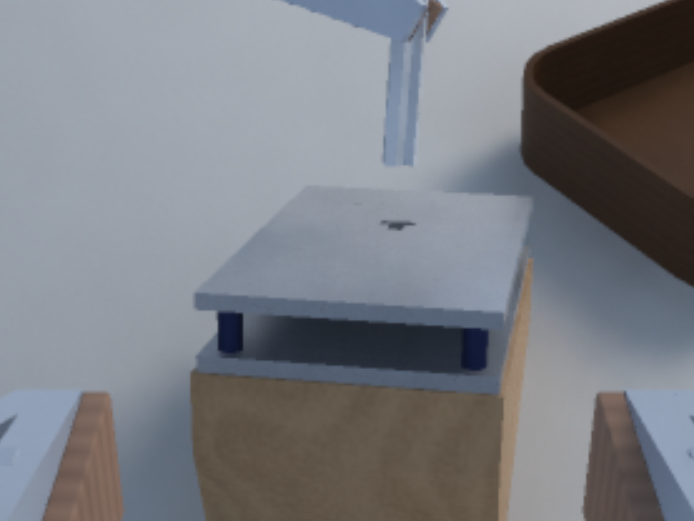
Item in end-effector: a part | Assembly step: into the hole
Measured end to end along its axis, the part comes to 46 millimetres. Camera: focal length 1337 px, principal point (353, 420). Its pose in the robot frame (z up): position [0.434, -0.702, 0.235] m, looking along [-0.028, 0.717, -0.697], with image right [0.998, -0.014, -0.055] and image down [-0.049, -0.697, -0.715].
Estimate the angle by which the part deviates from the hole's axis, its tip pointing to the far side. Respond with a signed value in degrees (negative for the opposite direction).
-4
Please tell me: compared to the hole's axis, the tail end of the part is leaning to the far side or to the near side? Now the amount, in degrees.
Far side, 4 degrees
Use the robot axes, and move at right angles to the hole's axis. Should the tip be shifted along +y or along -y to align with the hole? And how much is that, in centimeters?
Hard to tell from this view: somewhere between 0.40 cm -y and 0.80 cm +y. A closer look or another angle would help.
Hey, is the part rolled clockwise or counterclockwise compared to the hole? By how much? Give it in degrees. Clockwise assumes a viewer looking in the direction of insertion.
Can't tell exactly from this view: probably between 35 degrees clockwise and 1 degree counterclockwise. I'd look again from closer, or from another side.
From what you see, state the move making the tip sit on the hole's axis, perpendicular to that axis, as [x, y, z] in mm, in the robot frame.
[0.7, 1.3, -0.6]
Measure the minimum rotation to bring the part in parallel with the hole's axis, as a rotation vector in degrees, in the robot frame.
[4, -3, 1]
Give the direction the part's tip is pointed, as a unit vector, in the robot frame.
[-0.12, -0.45, -0.88]
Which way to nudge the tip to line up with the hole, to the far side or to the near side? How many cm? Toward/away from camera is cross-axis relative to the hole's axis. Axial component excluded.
Can't tell exactly from this view: somewhere between 0.60 cm to the near side and 0.50 cm to the far side. I'd look again from closer, or from another side.
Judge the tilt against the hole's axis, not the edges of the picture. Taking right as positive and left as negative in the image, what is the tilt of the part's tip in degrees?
-3°
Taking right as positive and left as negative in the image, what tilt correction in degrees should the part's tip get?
3°
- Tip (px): (395, 165)
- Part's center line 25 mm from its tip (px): (403, 51)
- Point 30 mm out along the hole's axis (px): (400, 93)
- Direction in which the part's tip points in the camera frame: [-0.06, 0.95, 0.29]
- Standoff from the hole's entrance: 1.43 cm
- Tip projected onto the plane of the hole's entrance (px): (393, 227)
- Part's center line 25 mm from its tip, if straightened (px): (398, 51)
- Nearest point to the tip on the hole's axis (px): (398, 163)
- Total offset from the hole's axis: 0.16 cm
